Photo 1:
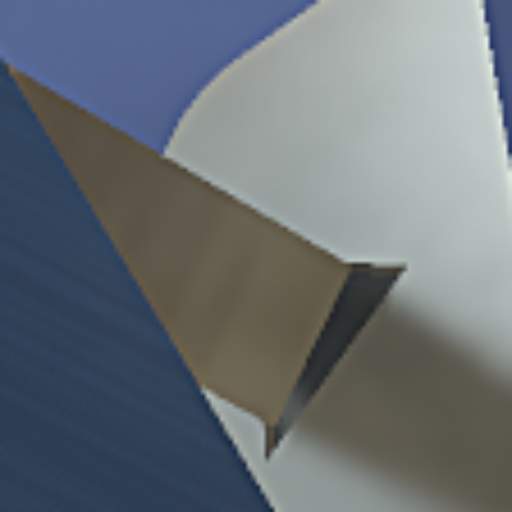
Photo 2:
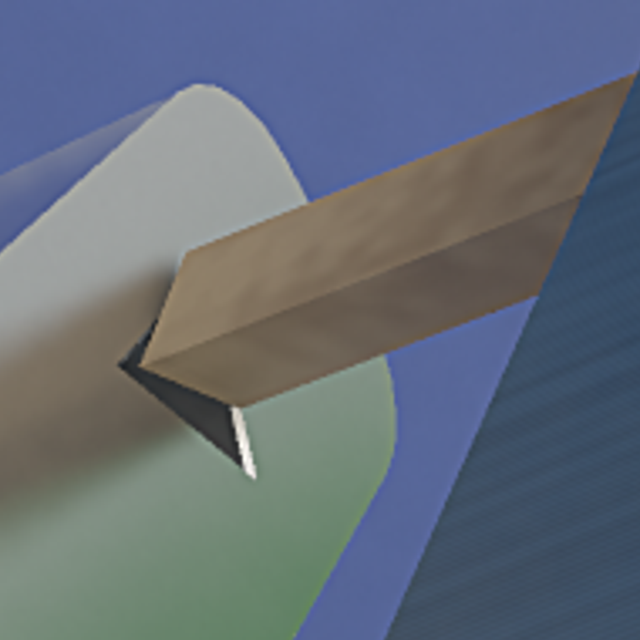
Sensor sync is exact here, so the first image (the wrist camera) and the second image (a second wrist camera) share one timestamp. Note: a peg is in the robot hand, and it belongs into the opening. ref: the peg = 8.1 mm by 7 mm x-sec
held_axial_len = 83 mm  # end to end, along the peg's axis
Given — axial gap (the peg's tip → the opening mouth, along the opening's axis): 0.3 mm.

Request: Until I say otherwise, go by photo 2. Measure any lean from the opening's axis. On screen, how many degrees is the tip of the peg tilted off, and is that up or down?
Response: 2°, up

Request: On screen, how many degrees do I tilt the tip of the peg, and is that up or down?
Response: 2°, down

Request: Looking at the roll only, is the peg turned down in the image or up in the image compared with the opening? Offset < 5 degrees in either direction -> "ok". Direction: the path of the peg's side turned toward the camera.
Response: Down

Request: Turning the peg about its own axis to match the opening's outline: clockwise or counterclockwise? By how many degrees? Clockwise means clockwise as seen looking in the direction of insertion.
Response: Clockwise, 16 degrees
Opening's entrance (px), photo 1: (307, 326)
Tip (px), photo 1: (284, 330)
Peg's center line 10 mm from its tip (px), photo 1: (122, 238)
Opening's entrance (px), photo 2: (195, 368)
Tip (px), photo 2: (189, 341)
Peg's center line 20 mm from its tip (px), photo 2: (554, 199)
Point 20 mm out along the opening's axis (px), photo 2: (556, 208)
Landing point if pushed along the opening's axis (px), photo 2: (185, 344)
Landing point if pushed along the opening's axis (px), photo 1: (288, 332)

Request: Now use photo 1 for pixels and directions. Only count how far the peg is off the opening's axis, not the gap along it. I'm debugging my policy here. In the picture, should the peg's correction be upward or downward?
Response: Upward

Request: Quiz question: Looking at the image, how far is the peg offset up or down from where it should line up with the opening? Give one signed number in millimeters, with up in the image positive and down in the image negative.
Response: -0.7 mm
